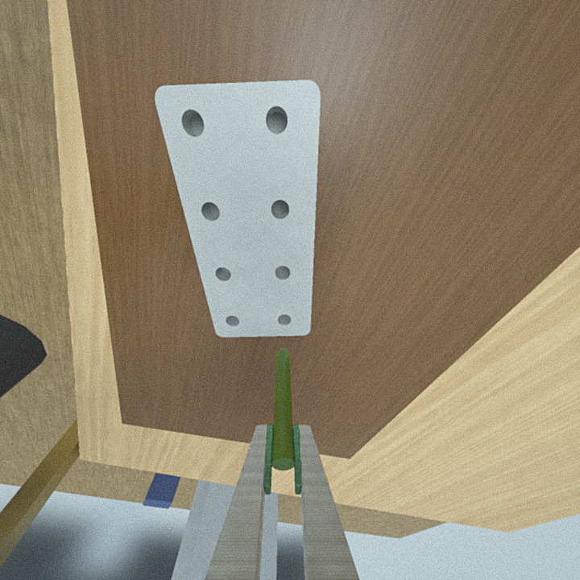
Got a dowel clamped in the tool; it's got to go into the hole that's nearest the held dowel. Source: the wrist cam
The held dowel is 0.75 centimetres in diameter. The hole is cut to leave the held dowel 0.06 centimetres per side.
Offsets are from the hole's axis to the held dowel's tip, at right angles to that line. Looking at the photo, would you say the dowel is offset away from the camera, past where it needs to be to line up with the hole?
Yes

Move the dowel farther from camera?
No

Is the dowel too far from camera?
Yes

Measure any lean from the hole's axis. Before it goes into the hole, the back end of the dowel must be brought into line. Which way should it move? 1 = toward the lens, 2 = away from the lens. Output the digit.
2

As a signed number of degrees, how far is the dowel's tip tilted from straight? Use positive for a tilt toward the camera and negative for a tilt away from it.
-6°
